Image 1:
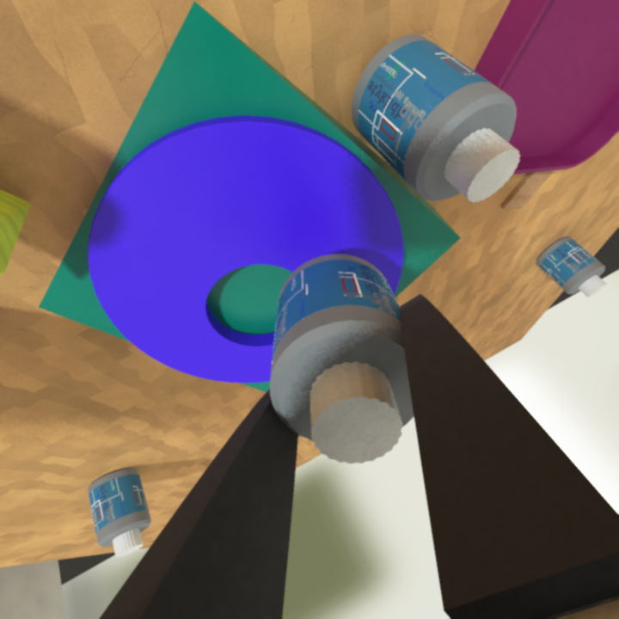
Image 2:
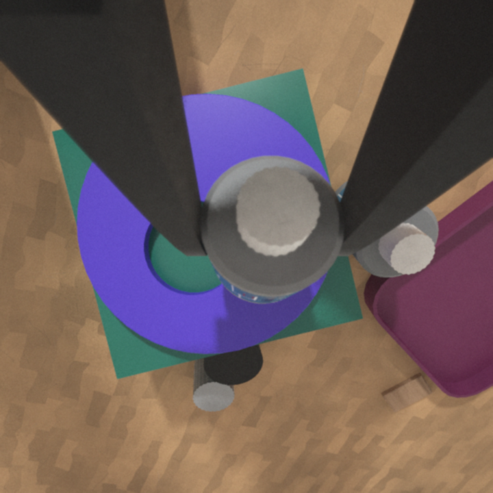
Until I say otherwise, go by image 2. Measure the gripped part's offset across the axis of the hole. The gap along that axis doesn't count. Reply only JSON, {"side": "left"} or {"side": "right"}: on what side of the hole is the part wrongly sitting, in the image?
{"side": "right"}

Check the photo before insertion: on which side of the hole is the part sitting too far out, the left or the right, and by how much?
The right, 31.2 mm

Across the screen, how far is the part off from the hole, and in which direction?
31.2 mm to the right

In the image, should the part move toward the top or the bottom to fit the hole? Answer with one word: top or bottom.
top

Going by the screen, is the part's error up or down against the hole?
The error is down on the screen.

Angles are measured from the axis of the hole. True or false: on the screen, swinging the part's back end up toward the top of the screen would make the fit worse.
True

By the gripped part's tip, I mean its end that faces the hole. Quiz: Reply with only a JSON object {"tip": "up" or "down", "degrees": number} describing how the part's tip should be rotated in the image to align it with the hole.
{"tip": "up", "degrees": 14}

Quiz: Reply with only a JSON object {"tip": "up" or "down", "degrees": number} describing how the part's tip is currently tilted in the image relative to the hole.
{"tip": "down", "degrees": 14}
